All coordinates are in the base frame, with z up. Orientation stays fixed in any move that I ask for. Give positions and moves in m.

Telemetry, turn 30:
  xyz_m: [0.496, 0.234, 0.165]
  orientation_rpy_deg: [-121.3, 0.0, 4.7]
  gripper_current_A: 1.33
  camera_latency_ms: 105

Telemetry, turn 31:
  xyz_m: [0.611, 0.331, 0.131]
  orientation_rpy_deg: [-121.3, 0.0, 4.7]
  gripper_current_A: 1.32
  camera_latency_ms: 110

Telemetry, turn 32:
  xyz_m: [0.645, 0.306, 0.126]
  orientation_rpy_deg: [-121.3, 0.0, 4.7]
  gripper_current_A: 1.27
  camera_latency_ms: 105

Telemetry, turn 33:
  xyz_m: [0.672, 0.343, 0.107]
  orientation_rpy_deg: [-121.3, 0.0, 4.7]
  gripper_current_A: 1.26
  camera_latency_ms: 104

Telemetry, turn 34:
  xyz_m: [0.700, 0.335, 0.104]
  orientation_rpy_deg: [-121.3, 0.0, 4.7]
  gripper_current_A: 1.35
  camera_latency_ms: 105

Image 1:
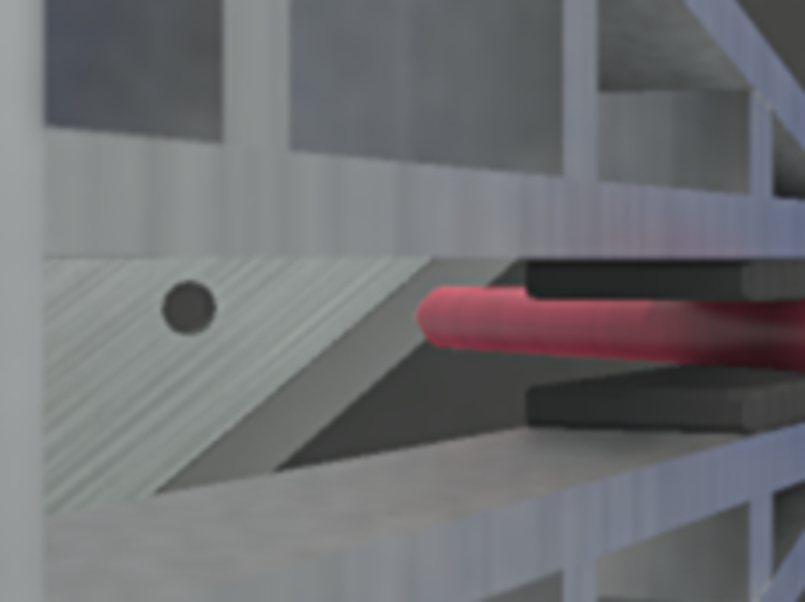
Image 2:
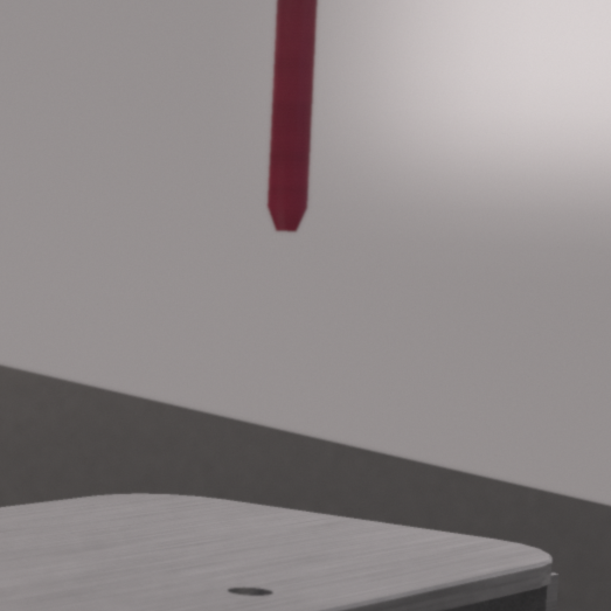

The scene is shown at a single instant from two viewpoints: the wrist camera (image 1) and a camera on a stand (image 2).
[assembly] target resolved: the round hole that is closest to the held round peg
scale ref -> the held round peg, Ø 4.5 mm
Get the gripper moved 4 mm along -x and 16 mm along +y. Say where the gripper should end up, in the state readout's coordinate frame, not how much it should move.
[0.696, 0.351, 0.104]
